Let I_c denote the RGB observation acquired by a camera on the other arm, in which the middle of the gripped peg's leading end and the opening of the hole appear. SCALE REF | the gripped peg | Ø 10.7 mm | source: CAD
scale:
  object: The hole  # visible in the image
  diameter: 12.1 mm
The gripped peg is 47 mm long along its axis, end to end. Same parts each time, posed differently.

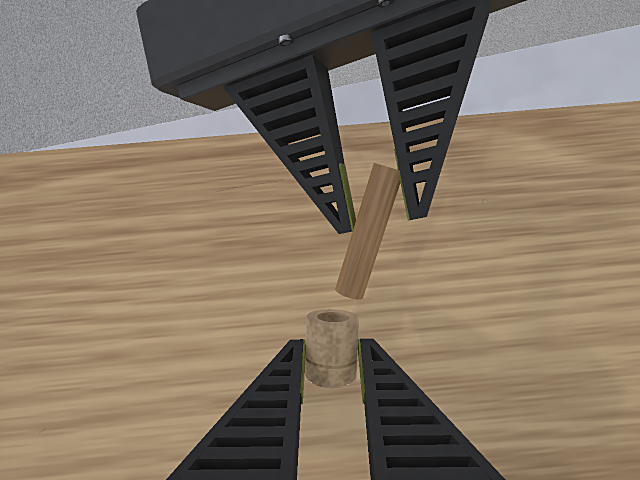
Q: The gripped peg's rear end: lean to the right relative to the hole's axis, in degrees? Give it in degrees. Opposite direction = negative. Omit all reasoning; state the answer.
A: 14
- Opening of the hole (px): (332, 316)
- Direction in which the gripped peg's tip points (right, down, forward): [-0.28, 0.94, 0.22]

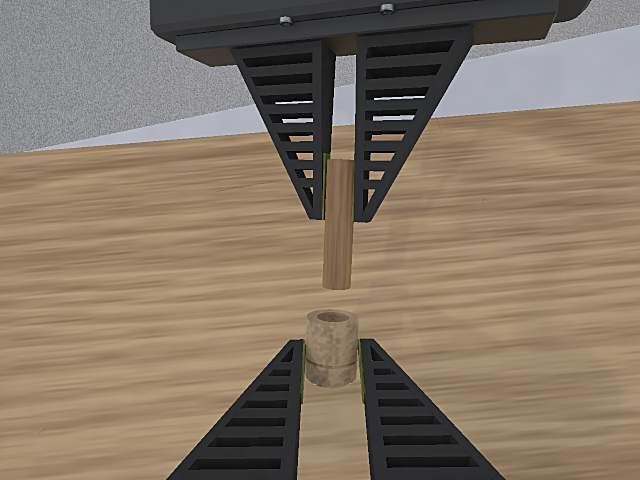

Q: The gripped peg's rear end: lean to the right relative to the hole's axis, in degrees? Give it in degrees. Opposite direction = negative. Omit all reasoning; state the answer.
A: 0
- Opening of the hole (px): (332, 316)
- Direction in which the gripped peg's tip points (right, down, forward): [-0.04, 0.99, 0.14]

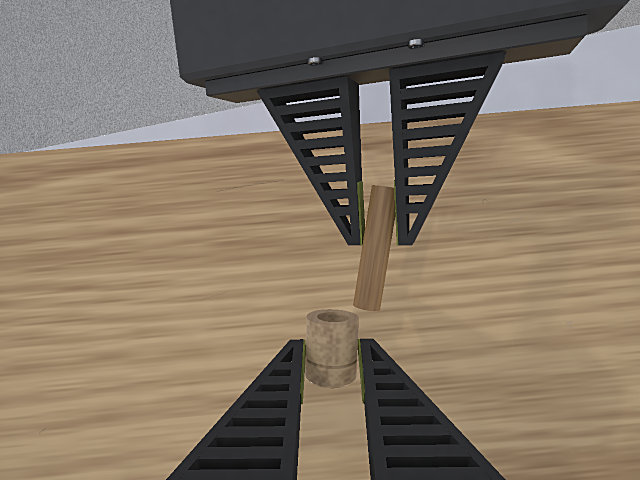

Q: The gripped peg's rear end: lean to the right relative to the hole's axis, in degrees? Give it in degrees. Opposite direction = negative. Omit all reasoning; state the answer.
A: 6
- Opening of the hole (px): (332, 316)
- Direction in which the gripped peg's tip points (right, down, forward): [-0.15, 0.99, 0.09]

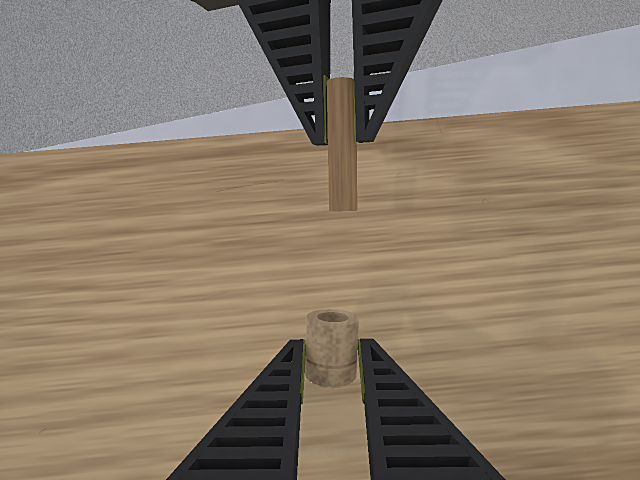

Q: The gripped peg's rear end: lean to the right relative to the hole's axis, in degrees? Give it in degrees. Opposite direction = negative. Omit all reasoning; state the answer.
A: -3
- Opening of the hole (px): (332, 316)
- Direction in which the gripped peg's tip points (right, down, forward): [0.02, 0.99, 0.11]

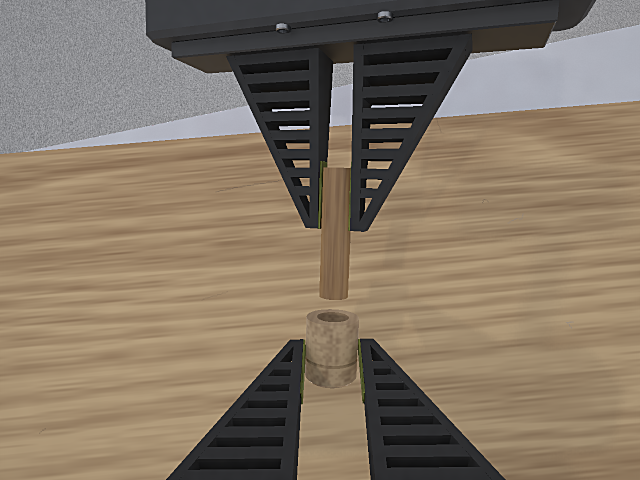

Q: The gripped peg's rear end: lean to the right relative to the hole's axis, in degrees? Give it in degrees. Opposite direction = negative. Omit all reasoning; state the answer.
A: 0
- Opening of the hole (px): (332, 316)
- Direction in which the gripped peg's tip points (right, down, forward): [-0.03, 0.99, 0.14]
